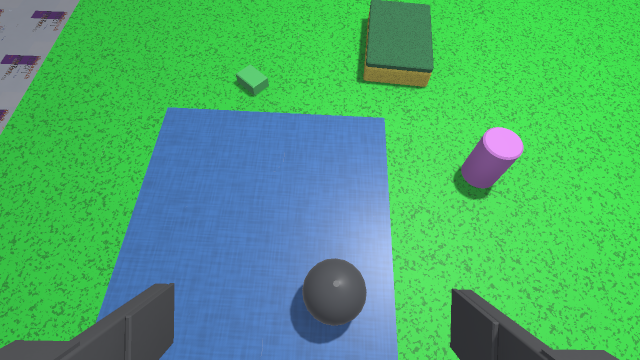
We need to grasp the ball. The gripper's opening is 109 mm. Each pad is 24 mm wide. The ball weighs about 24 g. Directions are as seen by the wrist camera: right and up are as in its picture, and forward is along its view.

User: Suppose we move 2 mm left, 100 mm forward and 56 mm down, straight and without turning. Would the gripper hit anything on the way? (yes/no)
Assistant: yes

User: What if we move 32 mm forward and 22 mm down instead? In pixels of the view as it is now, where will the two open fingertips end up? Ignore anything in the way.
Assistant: (201, 332) and (426, 336)

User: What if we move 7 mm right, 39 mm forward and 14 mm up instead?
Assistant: (221, 256) and (436, 260)
